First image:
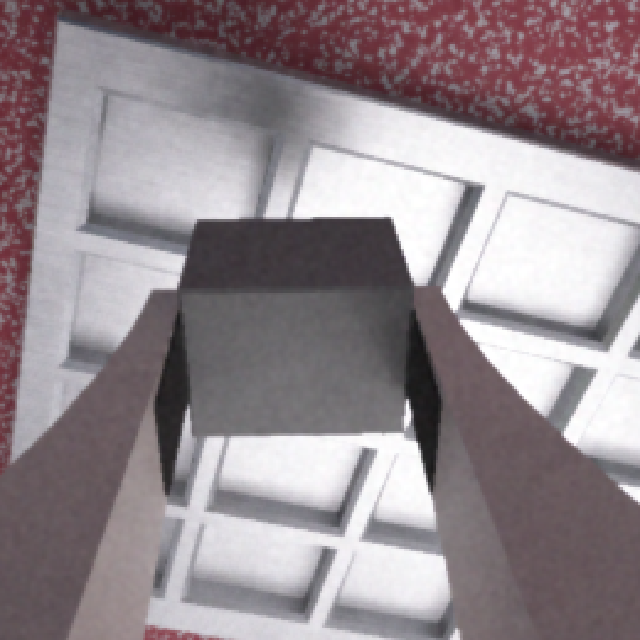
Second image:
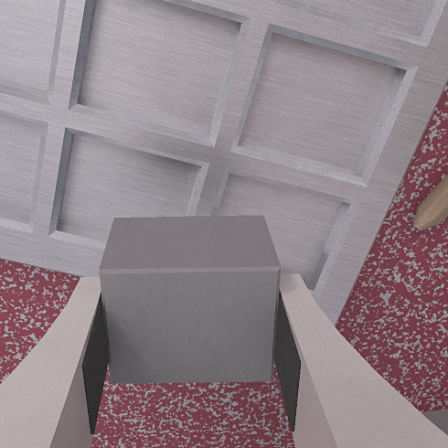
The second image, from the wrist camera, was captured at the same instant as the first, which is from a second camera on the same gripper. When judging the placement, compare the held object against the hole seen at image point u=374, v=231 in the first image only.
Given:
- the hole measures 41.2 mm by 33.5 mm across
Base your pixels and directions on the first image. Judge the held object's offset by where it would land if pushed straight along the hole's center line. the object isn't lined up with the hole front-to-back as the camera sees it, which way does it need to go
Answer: back, away from the camera

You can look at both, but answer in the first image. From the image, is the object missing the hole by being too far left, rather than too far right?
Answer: Yes

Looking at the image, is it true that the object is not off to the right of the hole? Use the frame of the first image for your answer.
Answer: Yes

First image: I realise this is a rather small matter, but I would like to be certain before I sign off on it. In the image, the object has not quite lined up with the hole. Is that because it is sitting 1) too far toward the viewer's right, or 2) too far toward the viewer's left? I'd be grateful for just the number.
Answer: 2

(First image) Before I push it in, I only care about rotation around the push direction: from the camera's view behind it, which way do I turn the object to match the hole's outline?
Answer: Clockwise

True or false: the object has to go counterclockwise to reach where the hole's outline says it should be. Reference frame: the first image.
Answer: False.
